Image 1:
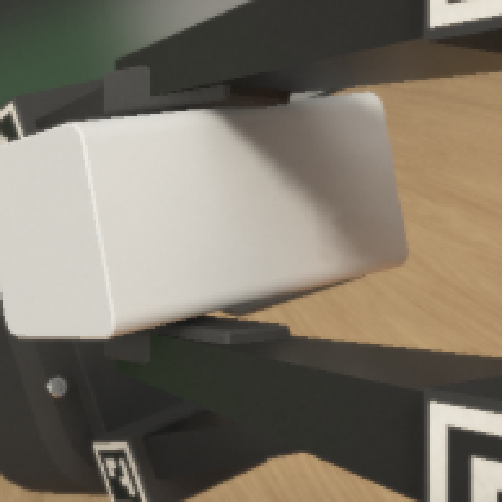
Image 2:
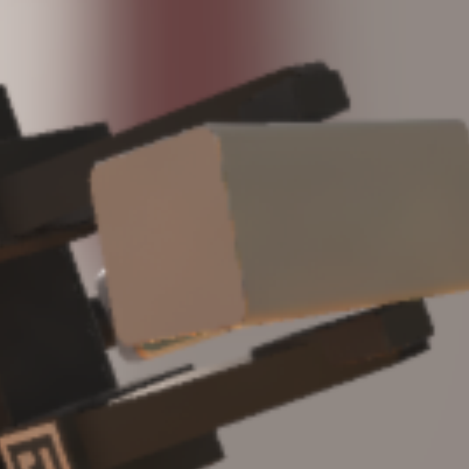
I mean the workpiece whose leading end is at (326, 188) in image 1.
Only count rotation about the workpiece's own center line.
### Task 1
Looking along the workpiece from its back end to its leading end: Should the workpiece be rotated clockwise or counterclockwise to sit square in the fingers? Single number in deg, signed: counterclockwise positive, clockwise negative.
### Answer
-6.0

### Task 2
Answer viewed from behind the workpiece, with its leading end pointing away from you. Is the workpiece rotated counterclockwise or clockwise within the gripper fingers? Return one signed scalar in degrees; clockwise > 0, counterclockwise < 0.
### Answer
-6.0

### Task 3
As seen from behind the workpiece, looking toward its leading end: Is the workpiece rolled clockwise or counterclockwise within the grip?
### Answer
counterclockwise

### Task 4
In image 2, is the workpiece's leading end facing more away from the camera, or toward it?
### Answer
toward

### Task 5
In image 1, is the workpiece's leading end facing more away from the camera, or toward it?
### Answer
away
